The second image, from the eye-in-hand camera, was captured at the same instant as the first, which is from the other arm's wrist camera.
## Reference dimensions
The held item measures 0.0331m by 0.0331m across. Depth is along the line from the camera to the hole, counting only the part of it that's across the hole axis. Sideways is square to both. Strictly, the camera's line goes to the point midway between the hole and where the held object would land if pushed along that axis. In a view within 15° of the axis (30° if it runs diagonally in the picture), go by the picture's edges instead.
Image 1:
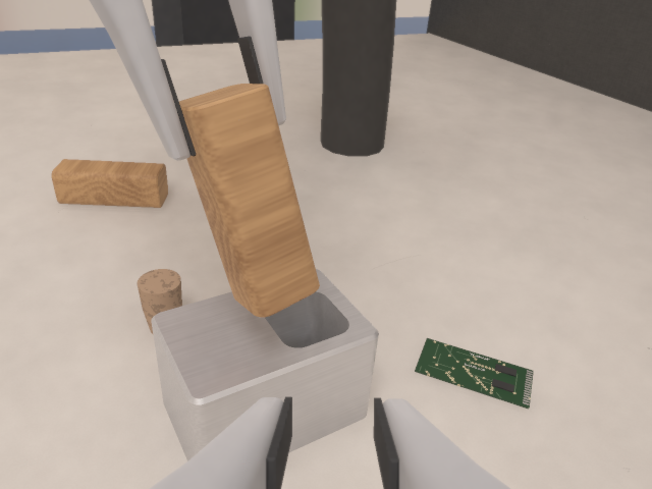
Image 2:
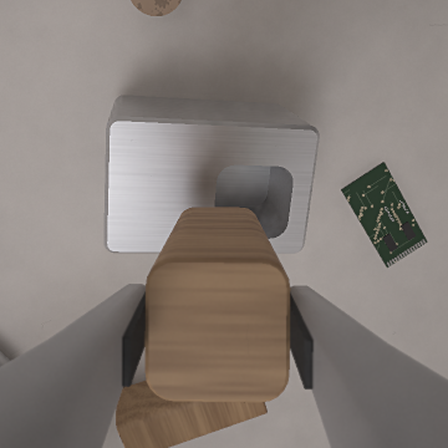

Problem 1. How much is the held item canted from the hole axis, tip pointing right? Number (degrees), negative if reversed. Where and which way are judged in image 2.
2
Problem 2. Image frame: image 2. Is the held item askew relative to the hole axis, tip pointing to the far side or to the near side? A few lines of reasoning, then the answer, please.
Tip at [218, 246]
50 mm back along its center line: [217, 281]
If it were straight, that would be at [242, 319]
The difference has a component of 41.0 px to the near side
At about 2.75 px/mm, that's 41.0 / 2.75 = 14.9 mm
Its back end leans asin(14.9 / 50) = 17° that way, so its tip points to the far side
Answer: Far side
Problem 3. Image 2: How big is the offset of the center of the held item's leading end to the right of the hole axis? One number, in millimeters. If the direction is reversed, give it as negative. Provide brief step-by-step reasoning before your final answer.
Tip at [218, 246], hole at [253, 202]
Gap along the axis ≈ 29.3 mm
Pushed straight in, it lands at [208, 218]
Its miss has a component of 47.0 px left
Scale that way ≈ 2.1 px/mm
Offset = 47.0 / 2.1 = 22.4 mm
Answer: -22.4
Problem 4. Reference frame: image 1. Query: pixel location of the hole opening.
[305, 317]
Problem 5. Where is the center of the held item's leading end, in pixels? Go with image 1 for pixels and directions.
[276, 292]
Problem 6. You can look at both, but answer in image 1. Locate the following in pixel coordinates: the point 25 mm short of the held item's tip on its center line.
[262, 243]
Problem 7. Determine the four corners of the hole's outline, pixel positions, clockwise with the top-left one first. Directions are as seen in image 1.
[257, 307], [319, 288], [356, 328], [290, 352]
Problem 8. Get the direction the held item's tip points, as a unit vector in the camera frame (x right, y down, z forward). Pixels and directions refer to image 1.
[0.22, 0.88, 0.41]
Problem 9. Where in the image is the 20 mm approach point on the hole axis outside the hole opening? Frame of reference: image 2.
[263, 219]
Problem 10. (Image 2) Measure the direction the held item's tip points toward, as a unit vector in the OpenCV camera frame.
[0.02, -0.01, 1.00]
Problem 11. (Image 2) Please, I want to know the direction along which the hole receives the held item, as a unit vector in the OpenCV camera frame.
[-0.14, -0.27, 0.95]
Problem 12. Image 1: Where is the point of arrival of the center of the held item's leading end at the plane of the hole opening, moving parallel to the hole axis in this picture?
[276, 340]
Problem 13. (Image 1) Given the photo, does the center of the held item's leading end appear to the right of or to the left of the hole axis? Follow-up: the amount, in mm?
14.4 mm left
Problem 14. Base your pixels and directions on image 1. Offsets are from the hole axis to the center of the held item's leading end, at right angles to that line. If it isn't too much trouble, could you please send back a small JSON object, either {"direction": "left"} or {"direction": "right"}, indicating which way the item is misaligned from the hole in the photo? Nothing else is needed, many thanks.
{"direction": "left"}
